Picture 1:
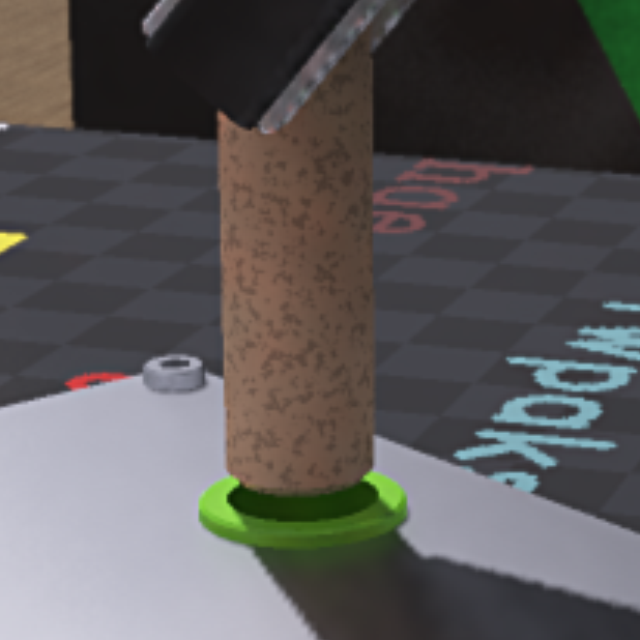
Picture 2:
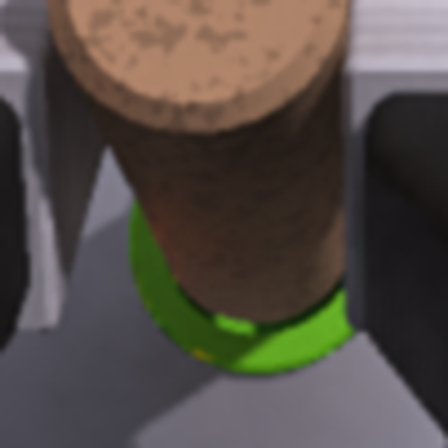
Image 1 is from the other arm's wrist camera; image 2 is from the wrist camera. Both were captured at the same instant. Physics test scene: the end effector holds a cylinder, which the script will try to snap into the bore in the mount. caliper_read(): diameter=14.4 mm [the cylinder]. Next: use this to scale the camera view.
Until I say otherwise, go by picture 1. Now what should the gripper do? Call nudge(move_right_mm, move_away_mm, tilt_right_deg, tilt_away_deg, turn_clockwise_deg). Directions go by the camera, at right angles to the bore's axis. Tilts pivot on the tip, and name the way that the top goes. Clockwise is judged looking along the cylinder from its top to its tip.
nudge(0.2, 0.0, 0, 0, 0)
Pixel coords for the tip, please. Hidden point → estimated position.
(300, 475)
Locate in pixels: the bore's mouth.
(303, 496)
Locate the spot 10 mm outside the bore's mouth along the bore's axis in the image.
(301, 399)
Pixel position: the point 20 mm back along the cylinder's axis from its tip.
(297, 280)
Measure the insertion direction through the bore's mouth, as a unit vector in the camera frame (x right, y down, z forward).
[-0.04, 0.96, 0.28]
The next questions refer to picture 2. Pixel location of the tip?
(258, 227)
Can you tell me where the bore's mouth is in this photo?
(261, 235)
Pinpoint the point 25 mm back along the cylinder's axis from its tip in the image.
(241, 158)
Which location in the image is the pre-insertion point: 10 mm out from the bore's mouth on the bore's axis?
(254, 210)
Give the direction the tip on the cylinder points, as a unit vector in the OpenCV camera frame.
[-0.02, 0.33, 0.94]
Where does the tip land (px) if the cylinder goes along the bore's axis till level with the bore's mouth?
(260, 232)
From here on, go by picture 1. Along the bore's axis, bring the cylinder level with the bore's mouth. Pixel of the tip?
(301, 496)
